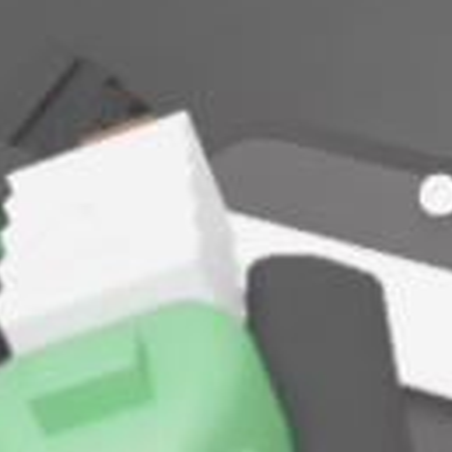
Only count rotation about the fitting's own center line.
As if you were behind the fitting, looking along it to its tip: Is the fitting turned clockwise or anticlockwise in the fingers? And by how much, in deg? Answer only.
21.1 degrees anticlockwise
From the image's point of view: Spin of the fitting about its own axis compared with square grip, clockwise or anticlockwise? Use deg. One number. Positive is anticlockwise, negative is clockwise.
21.1
